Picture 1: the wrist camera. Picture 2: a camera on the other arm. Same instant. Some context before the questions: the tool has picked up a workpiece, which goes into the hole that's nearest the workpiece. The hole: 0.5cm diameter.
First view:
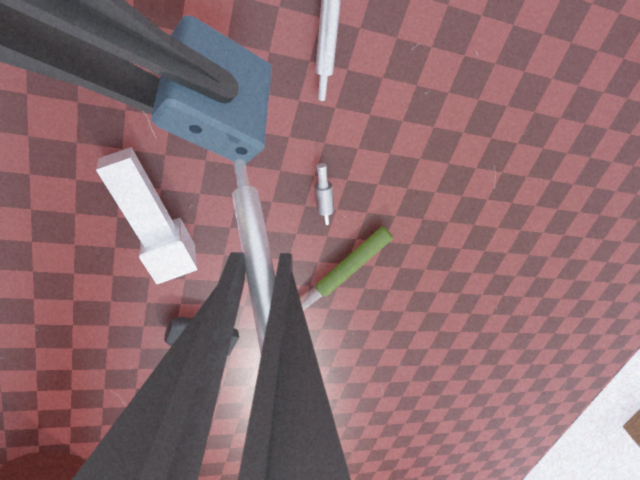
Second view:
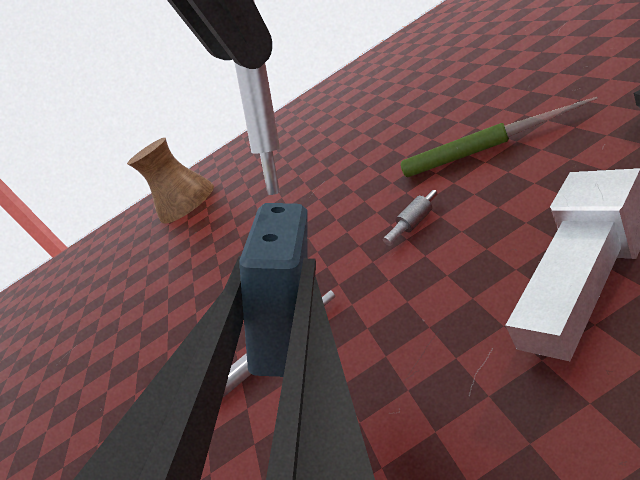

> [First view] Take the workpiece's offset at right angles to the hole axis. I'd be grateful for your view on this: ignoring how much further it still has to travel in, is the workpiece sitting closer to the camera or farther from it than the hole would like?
closer
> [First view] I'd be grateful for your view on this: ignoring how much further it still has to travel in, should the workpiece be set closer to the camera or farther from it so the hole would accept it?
farther
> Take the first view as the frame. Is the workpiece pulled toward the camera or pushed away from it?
pulled
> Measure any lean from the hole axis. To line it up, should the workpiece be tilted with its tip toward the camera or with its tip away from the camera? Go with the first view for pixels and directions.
Tilt it 4° with its tip toward the camera.
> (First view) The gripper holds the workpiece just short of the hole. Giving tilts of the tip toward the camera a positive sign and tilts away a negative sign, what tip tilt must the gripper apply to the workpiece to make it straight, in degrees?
+4°
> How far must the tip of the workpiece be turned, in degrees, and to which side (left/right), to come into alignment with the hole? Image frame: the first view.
14 degrees, right
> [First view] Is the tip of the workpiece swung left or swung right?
It's swung left.
